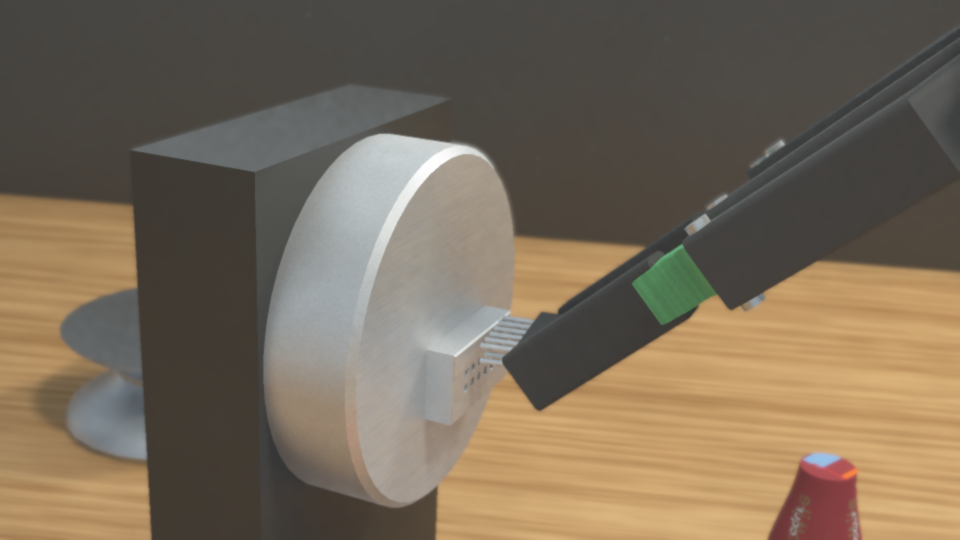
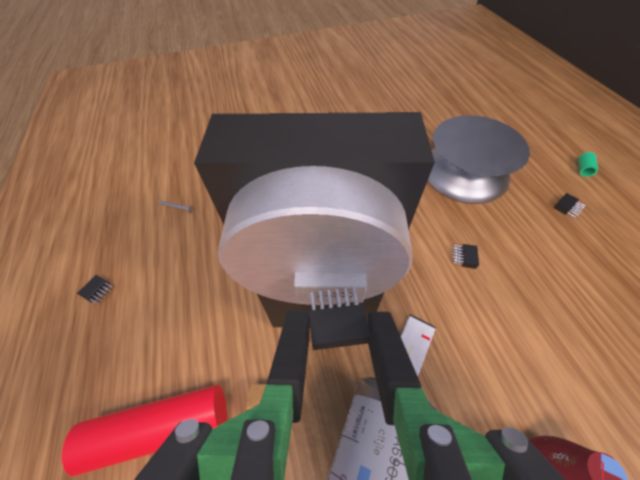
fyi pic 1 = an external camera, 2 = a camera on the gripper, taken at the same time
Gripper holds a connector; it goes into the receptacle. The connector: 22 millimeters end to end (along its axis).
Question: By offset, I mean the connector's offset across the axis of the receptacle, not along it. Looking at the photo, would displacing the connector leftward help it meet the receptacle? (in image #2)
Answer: Yes
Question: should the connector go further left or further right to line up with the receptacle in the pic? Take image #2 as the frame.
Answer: further left
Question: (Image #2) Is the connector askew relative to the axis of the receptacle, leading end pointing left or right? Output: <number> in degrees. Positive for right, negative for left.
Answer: -8
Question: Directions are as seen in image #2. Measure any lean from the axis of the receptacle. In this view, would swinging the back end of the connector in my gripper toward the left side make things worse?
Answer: No
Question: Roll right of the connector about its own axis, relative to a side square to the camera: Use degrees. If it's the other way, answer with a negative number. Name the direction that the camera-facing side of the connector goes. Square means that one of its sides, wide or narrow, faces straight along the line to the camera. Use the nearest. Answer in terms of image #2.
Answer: 4
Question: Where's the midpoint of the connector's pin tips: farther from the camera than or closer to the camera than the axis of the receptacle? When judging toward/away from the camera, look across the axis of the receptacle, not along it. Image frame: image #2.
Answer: Closer
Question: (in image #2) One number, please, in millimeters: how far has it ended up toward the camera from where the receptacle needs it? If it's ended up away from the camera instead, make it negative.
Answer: +6.7 mm
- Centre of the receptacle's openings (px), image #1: (482, 366)
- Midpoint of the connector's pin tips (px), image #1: (491, 338)
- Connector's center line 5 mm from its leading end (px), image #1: (513, 342)
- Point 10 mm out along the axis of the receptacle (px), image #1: (523, 375)
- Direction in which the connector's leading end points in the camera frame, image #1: [-0.96, -0.13, 0.26]
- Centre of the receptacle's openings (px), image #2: (330, 295)
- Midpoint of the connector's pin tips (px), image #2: (332, 291)
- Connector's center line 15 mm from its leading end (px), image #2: (338, 326)
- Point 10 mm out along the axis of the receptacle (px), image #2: (330, 317)
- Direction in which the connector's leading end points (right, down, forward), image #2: [-0.11, -0.82, 0.56]
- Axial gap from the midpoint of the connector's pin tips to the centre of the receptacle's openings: 1.4 mm
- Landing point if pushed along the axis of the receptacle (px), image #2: (332, 288)
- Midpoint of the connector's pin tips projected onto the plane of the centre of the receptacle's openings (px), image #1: (486, 337)
